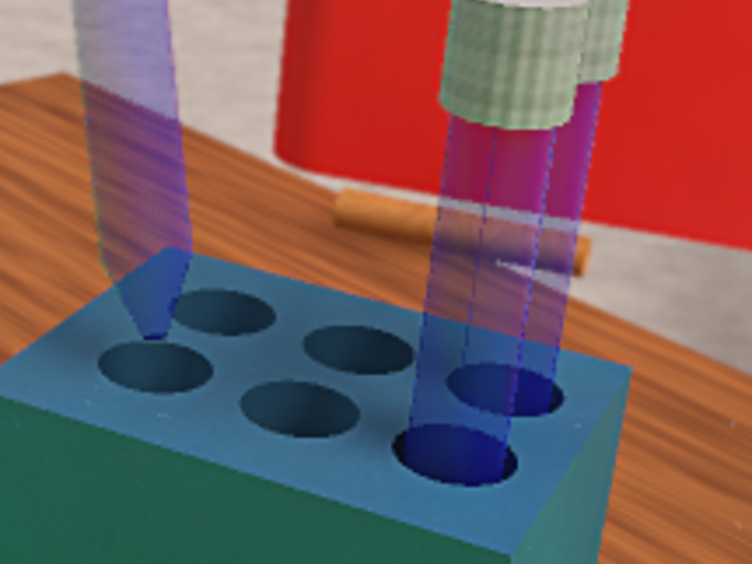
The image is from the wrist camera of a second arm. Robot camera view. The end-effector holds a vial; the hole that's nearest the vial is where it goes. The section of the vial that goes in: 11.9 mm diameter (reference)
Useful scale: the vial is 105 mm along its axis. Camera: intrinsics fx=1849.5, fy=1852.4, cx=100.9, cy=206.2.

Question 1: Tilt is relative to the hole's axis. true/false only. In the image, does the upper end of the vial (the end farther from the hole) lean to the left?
true

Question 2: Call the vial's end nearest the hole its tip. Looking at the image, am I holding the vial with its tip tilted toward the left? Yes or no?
No

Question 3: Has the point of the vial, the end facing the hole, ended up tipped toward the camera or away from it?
Toward the camera

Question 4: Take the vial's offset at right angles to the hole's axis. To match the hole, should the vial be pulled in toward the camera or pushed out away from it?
Pushed out

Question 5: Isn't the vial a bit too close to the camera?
Yes
